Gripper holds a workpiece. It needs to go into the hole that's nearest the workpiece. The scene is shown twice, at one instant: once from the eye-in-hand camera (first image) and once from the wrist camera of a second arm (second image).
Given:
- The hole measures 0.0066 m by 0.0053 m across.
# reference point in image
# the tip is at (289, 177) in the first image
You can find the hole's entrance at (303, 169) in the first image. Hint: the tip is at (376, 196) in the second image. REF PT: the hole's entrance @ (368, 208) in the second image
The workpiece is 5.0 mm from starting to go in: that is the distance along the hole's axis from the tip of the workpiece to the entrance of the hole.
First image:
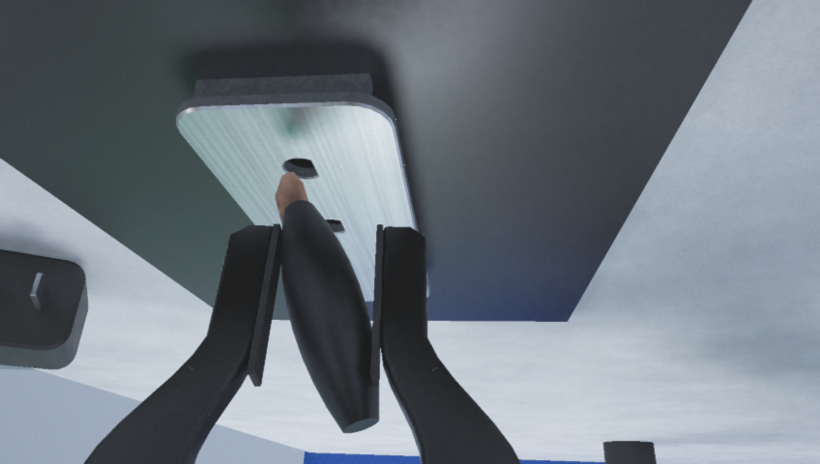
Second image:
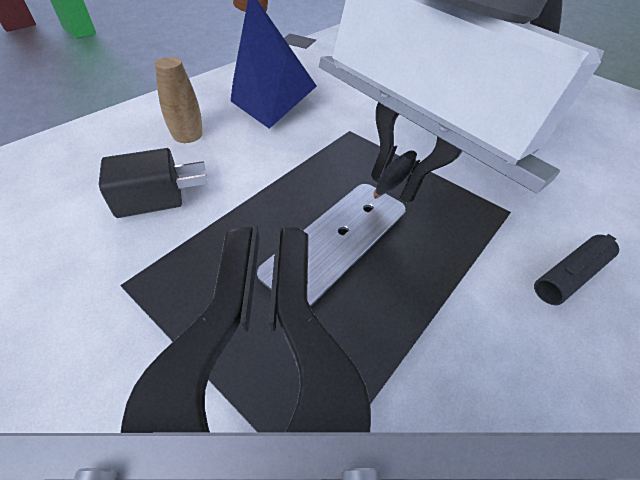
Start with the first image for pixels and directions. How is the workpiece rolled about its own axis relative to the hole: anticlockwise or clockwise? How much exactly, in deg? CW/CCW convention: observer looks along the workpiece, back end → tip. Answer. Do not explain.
clockwise, 7°
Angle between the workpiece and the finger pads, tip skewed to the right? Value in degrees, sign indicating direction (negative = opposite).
-19
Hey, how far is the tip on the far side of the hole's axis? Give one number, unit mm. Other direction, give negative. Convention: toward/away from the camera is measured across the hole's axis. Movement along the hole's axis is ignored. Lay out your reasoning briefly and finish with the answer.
The first image: tip at (289, 177), hole at (303, 169)
The second image: tip at (376, 196), hole at (368, 208)
Let g be the gap along the axis, d the offset away from the first image's camera, and s the offset to the right in the first image
s ≈ -1.9 mm
In the first image it looks 1.6 mm out along the axis: 0.87 g + 0.49 d + 0.01 s = 1.6
In the second image it looks 7.2 mm out along the axis: 0.72 g - 0.47 d - 0.52 s = 7.2
Solving: g = 5.0 mm, d = -5.6 mm
Final answer: -5.6
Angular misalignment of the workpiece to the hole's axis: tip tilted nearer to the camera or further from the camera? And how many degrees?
further, 8°
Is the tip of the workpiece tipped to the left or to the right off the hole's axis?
left
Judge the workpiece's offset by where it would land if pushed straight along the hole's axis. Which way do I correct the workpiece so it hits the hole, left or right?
right
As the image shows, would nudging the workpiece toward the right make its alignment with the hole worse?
No
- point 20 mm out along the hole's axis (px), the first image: (289, 279)
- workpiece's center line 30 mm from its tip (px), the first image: (340, 354)
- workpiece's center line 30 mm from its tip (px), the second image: (401, 166)
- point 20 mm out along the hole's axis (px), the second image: (373, 182)
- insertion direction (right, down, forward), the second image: [-0.04, 0.66, 0.75]
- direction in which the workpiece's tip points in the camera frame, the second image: [-0.31, 0.44, 0.84]
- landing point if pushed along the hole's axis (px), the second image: (374, 203)
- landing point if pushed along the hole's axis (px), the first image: (293, 150)
